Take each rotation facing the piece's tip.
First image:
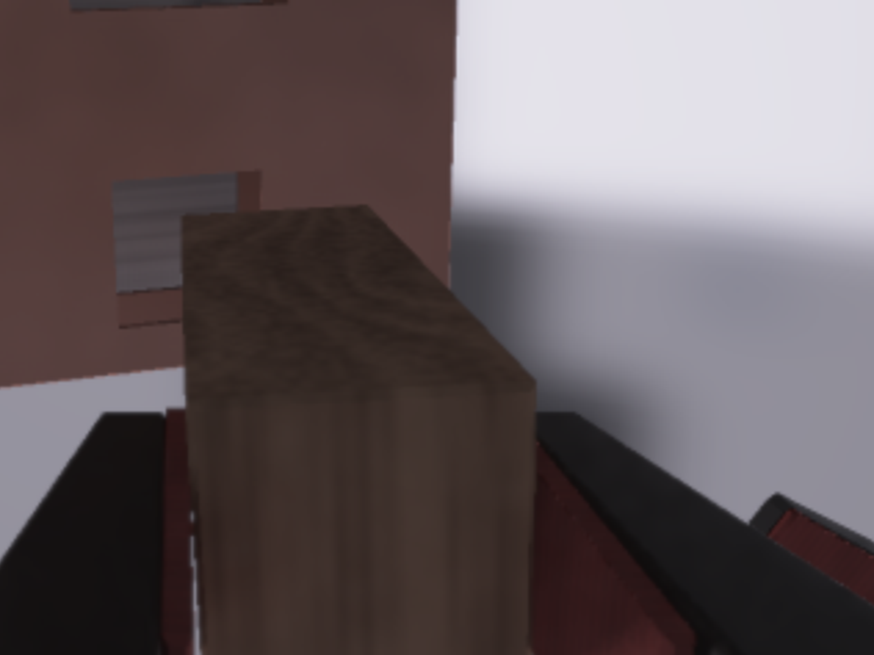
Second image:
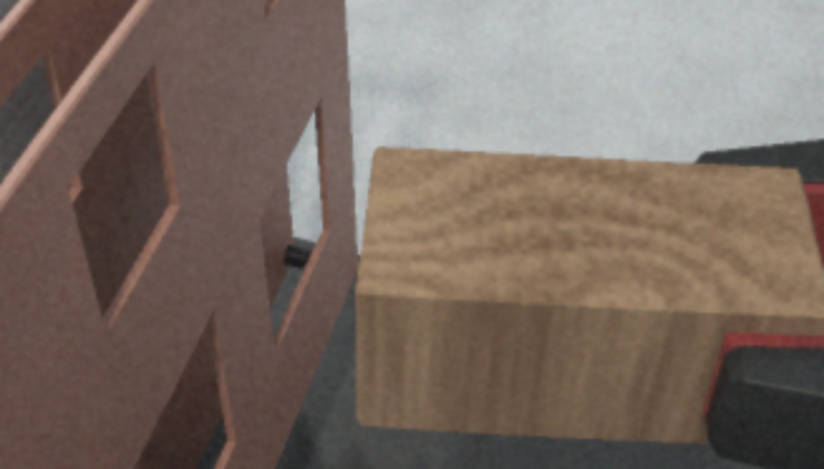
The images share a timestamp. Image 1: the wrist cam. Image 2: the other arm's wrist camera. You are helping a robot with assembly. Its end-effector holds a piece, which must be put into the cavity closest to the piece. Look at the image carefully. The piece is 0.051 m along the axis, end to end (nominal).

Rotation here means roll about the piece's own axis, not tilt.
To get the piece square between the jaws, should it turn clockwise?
no
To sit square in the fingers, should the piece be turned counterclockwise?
yes
